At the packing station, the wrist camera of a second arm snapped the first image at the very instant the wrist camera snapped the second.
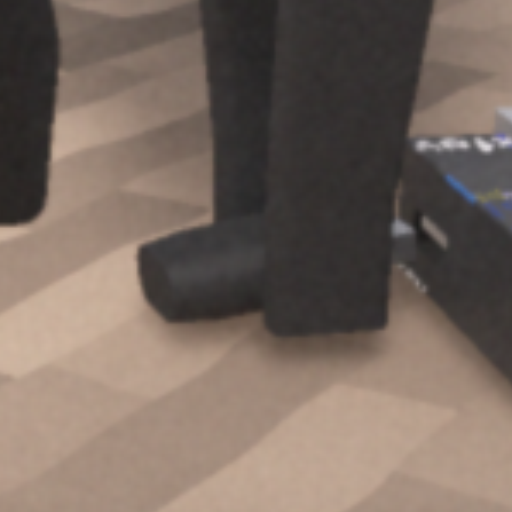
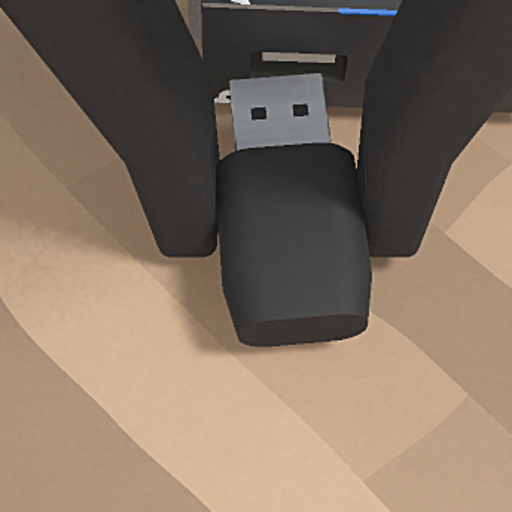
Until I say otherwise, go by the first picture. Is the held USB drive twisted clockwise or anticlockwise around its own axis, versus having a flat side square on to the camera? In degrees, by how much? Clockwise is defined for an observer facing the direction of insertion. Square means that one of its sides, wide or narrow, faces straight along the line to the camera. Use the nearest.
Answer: 20 deg clockwise
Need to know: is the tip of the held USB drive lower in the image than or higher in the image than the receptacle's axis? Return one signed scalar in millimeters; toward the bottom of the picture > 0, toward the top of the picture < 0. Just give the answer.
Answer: -1
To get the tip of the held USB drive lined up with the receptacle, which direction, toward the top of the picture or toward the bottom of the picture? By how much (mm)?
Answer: 1 mm down
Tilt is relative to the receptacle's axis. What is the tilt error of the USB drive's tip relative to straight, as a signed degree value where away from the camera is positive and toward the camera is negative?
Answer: +3°
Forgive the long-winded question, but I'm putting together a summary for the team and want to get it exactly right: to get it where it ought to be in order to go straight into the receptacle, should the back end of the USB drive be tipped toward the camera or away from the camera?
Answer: Away
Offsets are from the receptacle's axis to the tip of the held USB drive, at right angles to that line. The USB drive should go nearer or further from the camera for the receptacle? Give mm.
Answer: Nearer, 3 mm.
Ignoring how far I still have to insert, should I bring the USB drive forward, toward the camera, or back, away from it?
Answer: I should bring it forward.
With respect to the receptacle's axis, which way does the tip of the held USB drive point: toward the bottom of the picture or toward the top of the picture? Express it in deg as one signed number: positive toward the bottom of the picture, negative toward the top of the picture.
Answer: -8
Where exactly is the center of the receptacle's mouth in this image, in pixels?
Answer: (428, 239)
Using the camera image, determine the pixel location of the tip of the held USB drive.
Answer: (397, 233)
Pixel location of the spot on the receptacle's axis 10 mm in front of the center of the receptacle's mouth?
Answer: (357, 243)
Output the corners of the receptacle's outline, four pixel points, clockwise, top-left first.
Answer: (414, 206), (446, 237), (444, 274), (411, 242)
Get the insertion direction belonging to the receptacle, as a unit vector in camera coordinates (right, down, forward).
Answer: [0.95, -0.03, 0.30]
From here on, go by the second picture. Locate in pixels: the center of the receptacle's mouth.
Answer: (298, 67)
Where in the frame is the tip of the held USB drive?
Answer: (275, 85)
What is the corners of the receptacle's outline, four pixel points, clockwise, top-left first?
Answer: (251, 51), (348, 55), (344, 82), (250, 78)
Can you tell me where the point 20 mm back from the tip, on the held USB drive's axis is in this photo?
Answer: (290, 220)
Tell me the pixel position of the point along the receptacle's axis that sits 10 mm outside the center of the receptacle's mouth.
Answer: (299, 124)
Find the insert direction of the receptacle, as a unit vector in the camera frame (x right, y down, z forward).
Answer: [0.00, -0.80, 0.59]
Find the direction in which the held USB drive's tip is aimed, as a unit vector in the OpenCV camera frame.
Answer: [-0.10, -0.87, 0.49]
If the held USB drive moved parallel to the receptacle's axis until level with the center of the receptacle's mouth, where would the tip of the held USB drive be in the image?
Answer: (275, 66)
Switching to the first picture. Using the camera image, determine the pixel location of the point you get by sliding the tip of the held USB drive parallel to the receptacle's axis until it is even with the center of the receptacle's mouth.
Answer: (421, 232)
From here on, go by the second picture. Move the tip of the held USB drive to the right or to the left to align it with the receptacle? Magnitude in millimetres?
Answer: 3 mm right
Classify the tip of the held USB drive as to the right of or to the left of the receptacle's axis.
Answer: Left
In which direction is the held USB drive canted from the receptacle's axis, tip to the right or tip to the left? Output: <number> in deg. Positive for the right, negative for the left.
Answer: -6
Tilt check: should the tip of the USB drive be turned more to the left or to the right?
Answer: right
